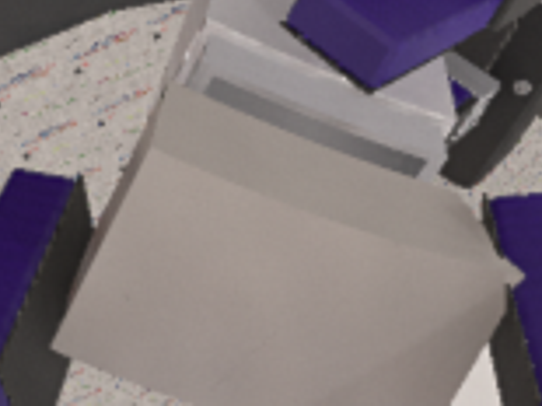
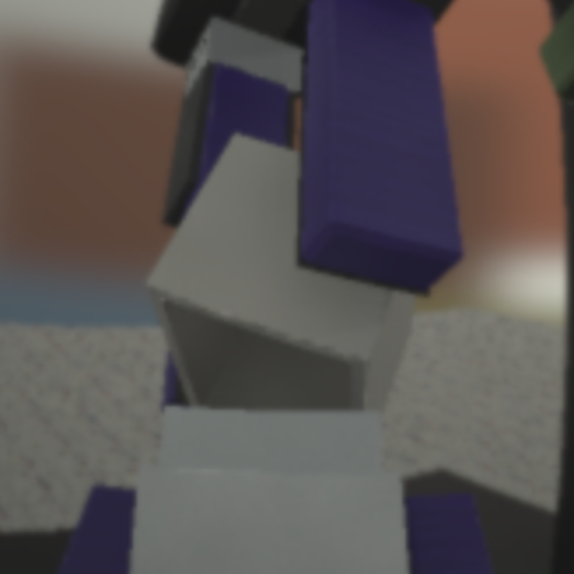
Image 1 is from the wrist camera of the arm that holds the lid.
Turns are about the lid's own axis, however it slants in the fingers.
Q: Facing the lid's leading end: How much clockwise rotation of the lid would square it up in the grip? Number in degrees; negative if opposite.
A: 25

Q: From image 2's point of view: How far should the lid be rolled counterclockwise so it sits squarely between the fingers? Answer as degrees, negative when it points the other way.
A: -25
